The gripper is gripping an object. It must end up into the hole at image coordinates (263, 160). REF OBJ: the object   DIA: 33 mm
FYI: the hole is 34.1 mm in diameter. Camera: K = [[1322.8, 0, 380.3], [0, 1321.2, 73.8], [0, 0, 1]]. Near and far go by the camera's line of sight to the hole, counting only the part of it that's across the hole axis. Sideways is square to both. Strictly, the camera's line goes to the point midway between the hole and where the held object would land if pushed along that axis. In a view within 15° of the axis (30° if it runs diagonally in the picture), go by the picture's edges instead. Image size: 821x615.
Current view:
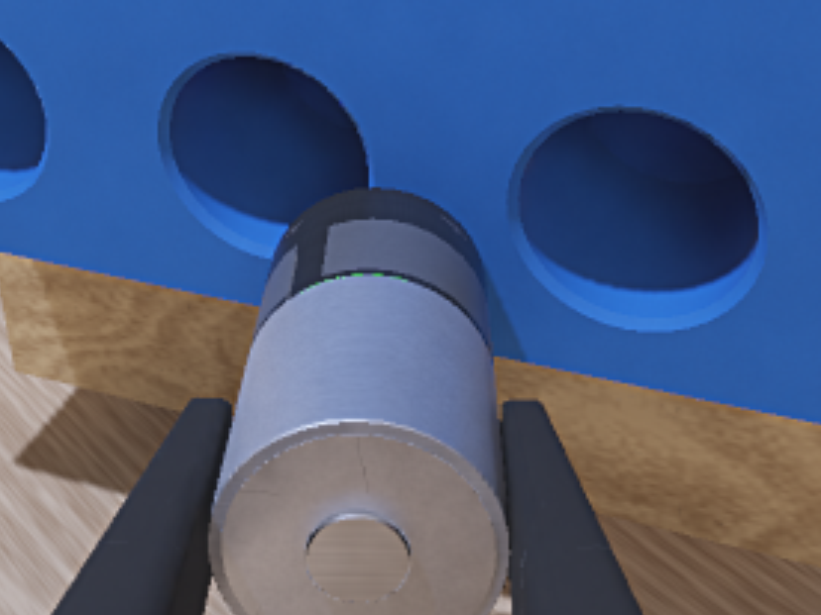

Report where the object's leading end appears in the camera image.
(376, 286)
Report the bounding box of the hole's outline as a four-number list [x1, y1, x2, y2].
[165, 60, 365, 253]
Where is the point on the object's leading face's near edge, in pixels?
(434, 202)
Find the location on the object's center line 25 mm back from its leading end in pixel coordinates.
(370, 374)
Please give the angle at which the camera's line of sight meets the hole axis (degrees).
39.4 degrees
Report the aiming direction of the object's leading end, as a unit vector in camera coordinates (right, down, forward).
[0.03, -0.32, 0.95]
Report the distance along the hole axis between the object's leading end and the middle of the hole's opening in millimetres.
5.6 mm
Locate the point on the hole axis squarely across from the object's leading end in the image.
(247, 177)
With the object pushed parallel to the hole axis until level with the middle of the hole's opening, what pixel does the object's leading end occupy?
(389, 266)
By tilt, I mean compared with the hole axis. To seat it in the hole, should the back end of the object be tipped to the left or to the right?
left
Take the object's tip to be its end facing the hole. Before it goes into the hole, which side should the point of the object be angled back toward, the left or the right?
It should be angled back toward the right.
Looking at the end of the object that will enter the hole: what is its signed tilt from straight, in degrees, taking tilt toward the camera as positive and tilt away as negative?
-17.0°
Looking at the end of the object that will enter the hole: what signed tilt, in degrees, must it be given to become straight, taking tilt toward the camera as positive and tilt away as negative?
17.0°
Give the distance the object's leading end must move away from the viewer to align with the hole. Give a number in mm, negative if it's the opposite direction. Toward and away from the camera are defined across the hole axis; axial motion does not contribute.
-1.7
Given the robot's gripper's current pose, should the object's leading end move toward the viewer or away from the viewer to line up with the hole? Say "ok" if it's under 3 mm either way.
ok
